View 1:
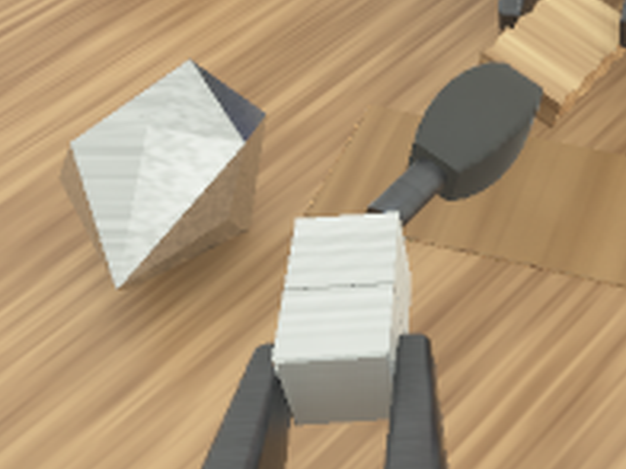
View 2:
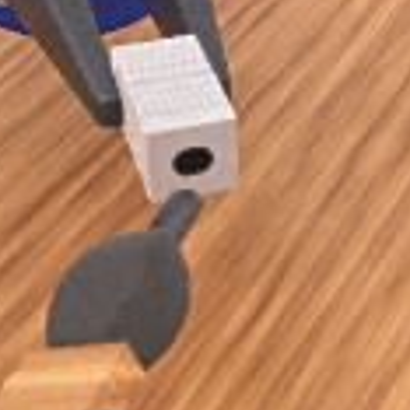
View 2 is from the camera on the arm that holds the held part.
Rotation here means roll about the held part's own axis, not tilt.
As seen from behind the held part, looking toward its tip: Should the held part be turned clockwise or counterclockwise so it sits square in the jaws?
Clockwise

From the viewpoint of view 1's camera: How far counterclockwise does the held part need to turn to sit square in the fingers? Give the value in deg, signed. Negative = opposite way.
20.7

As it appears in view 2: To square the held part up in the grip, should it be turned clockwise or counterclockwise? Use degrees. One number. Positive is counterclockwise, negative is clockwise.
-20.7

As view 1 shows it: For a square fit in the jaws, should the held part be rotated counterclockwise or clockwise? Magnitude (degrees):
20.7° counterclockwise
